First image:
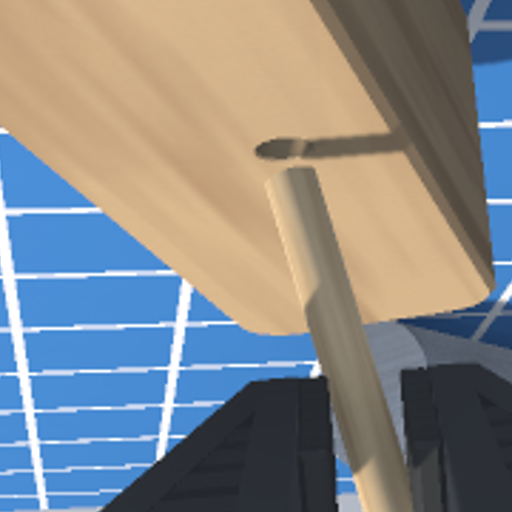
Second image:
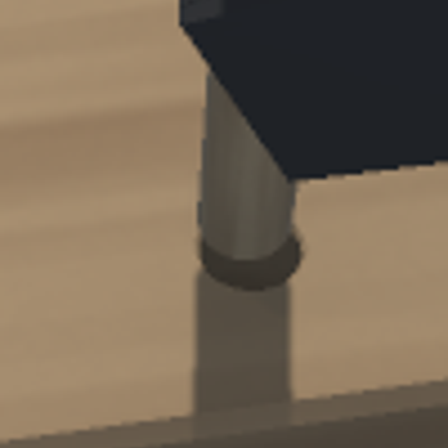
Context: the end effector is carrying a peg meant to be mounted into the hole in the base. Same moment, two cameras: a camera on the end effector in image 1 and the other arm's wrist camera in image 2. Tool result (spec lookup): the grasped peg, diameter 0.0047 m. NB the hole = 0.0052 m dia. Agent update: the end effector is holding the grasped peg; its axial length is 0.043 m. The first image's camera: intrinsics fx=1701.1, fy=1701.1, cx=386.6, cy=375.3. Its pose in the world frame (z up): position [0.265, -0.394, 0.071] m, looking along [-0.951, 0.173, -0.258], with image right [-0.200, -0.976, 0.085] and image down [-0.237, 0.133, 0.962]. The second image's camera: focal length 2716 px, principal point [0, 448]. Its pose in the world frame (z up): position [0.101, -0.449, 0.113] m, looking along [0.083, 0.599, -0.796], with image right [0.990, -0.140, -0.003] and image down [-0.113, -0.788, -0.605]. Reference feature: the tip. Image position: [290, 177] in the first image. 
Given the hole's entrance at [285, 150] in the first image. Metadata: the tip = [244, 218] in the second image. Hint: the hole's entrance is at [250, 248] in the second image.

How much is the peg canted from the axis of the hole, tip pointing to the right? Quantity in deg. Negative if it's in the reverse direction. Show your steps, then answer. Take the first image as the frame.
Tip at [290, 177]
30 mm back along its center line: [386, 492]
If it were straight, that would be at [315, 504]
The difference has a component of 72.1 px to the right
At about 11.66 px/mm, that's 72.1 / 11.66 = 6.2 mm
Its rear end leans asin(6.2 / 30) = 12° that way, so its tip points to the left
Final answer: -12
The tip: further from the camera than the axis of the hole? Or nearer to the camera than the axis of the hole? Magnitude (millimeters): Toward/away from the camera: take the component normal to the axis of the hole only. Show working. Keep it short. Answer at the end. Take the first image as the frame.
The first image: tip at [290, 177], hole at [285, 150]
The second image: tip at [244, 218], hole at [250, 248]
Let g be the gap along the axis, d the offset away from the first image's camera, and s the offset to the right in the first image
s ≈ 0.3 mm
In the first image it looks 2.5 mm out along the axis: 0.92 g + 0.39 d = 2.5
In the second image it looks -0.4 mm across the axis (right is positive): -1.0 d + 0.05 s = -0.4
Solving: g = 2.5 mm, d = 0.4 mm
Final answer: 0.4 mm further
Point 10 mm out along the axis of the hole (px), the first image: [292, 254]
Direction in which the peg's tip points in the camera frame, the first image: [-0.29, -0.93, 0.23]
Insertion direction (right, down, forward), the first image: [-0.09, -0.96, 0.26]
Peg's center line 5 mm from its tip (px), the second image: [250, 165]
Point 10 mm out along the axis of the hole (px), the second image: [265, 108]
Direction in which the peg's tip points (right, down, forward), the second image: [0.03, 0.43, 0.90]
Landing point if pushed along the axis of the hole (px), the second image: [241, 252]
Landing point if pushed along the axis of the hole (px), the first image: [288, 151]
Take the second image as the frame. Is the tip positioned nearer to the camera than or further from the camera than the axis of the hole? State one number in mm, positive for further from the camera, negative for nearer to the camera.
-0.3
